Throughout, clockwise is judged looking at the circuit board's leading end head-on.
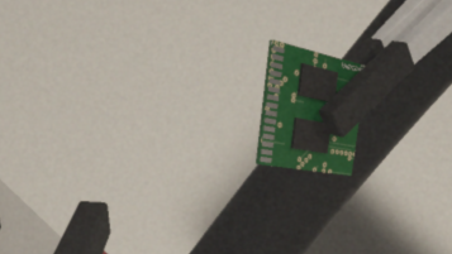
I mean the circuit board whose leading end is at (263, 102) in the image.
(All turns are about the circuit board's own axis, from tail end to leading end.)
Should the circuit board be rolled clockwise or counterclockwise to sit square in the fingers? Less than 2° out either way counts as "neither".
clockwise
